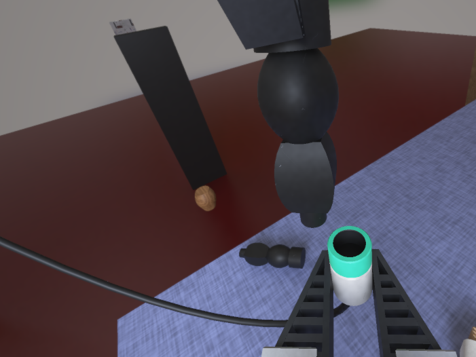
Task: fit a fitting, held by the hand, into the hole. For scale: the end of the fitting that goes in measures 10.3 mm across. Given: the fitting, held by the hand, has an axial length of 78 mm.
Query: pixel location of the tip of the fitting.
(313, 218)

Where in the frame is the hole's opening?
(349, 242)

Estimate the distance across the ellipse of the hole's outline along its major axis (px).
32

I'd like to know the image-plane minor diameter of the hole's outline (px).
27

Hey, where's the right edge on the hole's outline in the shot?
(365, 240)

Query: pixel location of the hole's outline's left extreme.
(333, 244)

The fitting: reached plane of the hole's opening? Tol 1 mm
No

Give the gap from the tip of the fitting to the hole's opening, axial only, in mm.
5.1

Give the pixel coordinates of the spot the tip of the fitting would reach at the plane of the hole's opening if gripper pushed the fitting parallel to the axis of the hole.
(315, 227)

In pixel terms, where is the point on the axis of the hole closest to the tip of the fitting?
(348, 233)

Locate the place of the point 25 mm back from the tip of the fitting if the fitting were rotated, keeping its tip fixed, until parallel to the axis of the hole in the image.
(305, 166)

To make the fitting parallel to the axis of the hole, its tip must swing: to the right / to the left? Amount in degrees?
1° right

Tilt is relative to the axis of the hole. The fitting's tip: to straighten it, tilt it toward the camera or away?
Away, by 5°.

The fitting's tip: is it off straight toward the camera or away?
Toward, by 5°.

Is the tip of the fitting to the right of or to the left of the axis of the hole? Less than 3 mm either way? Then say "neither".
Left

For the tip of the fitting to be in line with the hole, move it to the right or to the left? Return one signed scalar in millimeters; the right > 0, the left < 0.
12.2

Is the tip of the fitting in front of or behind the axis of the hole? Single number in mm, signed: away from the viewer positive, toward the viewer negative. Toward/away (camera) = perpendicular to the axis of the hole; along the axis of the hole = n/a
8.7

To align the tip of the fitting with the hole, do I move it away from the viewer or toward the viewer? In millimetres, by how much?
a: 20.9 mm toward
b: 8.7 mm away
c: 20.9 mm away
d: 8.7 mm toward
d
